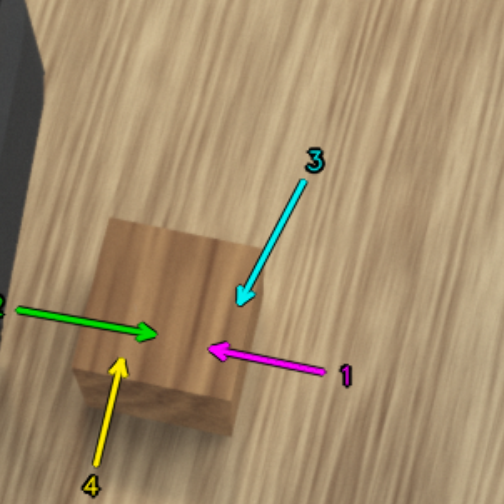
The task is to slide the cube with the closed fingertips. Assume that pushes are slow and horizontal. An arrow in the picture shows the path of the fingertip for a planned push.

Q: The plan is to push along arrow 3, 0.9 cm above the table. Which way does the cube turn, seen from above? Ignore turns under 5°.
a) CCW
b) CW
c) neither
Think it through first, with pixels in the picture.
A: The push goes from (303, 181) to (239, 302).
In the picture, it goes mostly down.
The center of mass is at (172, 330). Projected to the push's height, it's at (174, 341).
The push's line passes right of the center of mass.
Pushing down, right of the center of mass, turns it clockwise.
Answer: b
